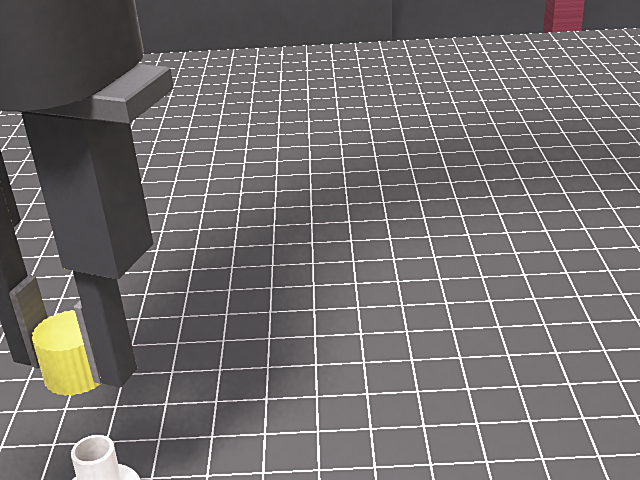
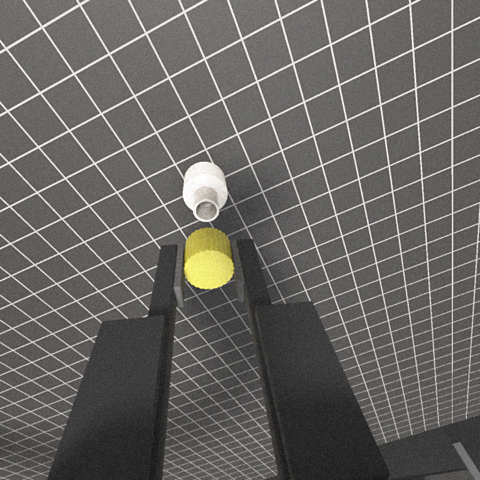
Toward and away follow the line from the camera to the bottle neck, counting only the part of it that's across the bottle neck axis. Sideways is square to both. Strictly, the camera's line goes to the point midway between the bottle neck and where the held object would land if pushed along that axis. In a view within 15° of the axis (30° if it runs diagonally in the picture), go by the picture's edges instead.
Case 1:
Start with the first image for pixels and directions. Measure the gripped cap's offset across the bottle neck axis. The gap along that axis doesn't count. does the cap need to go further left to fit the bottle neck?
yes
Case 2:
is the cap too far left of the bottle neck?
no
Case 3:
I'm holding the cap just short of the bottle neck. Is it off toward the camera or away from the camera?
It's off away from the camera.
